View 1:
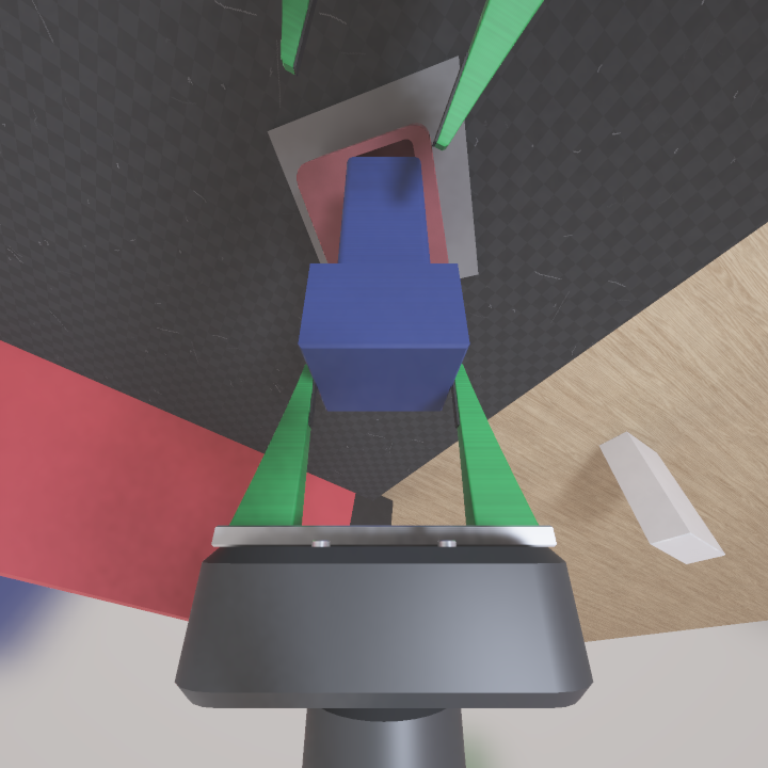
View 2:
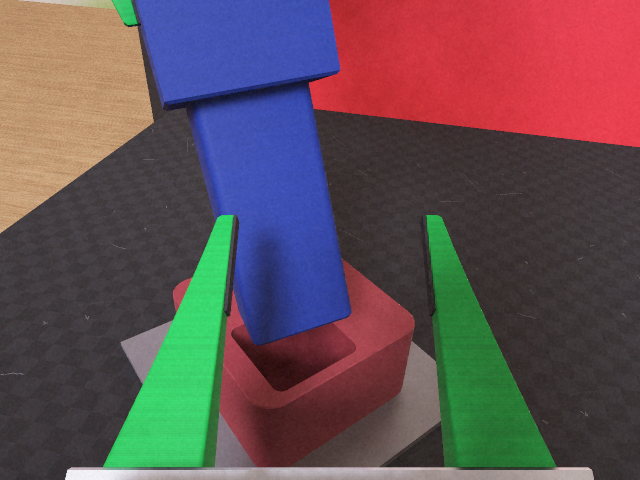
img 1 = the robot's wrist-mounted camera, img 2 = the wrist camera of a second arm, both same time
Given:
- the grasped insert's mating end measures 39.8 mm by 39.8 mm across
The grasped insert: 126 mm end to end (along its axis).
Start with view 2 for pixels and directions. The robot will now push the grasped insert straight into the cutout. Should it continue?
Not yet. Tilt the grasped insert's back end 12° right and 19° toward the camera, pivoting on its tip. Turn it 17° counterclockwise, as seen from its back end. Then guide it straight in.
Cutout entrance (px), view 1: (386,188)
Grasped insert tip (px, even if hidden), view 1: (383,193)
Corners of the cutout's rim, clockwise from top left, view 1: (344,159), (411,136), (425,214), (365,231)
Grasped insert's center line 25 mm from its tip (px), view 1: (383,220)
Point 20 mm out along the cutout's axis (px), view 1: (383,194)
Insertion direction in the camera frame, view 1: [0.10, -0.65, 0.75]
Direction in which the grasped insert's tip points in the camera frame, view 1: [0.00, -0.89, 0.46]
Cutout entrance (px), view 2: (293,340)
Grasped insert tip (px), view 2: (293,314)
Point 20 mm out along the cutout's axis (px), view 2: (293,305)
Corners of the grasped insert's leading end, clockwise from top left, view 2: (241,312), (321,287), (351,316), (257,347)
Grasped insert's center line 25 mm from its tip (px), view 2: (280,257)
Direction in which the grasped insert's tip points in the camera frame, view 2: [0.18, 0.94, 0.29]
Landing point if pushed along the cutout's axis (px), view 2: (293,340)
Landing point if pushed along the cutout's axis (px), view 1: (386,188)
